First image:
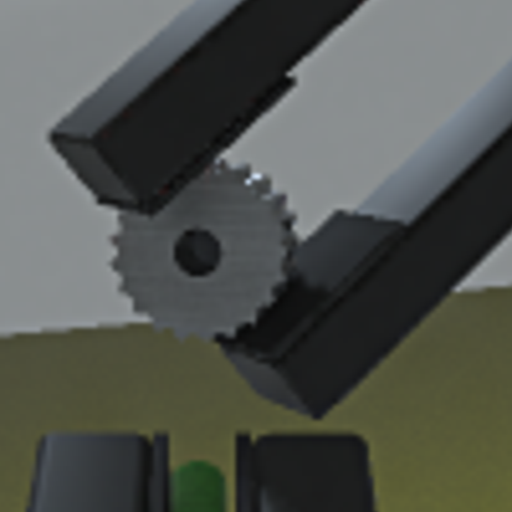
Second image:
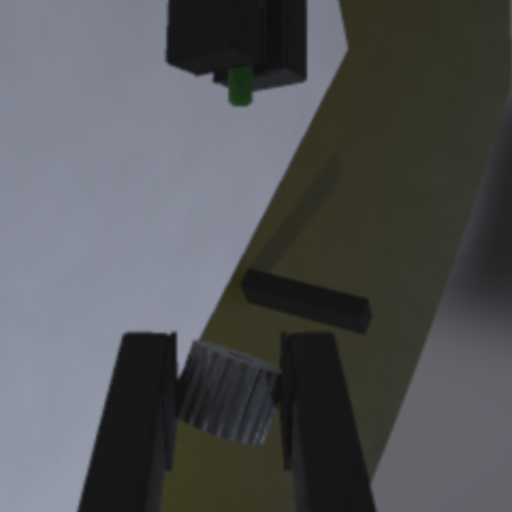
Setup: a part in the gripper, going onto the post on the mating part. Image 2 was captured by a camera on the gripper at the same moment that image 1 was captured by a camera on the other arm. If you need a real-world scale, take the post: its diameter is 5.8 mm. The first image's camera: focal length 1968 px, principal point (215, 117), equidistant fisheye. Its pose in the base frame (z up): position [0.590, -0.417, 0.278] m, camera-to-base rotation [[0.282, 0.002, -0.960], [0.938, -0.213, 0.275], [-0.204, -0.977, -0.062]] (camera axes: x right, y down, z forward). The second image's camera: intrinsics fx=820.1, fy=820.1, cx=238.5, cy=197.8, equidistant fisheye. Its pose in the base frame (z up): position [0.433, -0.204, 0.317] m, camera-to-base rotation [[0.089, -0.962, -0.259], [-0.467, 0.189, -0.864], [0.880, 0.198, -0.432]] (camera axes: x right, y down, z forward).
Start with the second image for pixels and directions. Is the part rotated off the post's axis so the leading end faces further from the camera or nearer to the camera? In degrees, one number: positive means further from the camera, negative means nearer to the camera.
-2

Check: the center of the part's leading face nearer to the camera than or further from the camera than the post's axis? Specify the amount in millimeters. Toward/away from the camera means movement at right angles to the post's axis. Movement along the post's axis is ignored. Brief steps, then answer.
The second image: leading end at (241, 356), post at (240, 105)
The first image: leading end at (197, 252), post at (197, 482)
Let g be the gap along the axis, d the offset away from the second image's camera, and s the offset to the right in the second image
s ≈ 0.0 mm
In the second image it looks 55.9 mm out along the axis: 0.97 g + 0.24 d = 55.9
In the first image it looks 1.4 mm across the axis (right is positive): -0.83 d - 0.56 s = 1.4
Solving: g = 58.0 mm, d = -1.7 mm
Final answer: nearer, 1.7 mm

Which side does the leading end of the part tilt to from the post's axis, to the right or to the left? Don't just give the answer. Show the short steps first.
Leading end at (241, 356)
10 mm back along its center line: (226, 398)
If it were straight, that would be at (241, 400)
The difference has a component of 15.0 px to the left
At about 4.45 px/mm, that's 15.0 / 4.45 = 3.4 mm
Its tail end leans asin(3.4 / 10) = 20° that way, so its leading end points to the right
Final answer: right
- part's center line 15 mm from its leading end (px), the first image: (215, 242)
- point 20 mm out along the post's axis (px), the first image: (192, 393)
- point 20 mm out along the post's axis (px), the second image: (240, 189)
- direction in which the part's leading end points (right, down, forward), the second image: [0.34, -0.94, 0.09]
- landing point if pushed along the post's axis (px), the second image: (240, 103)
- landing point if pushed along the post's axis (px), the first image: (211, 472)
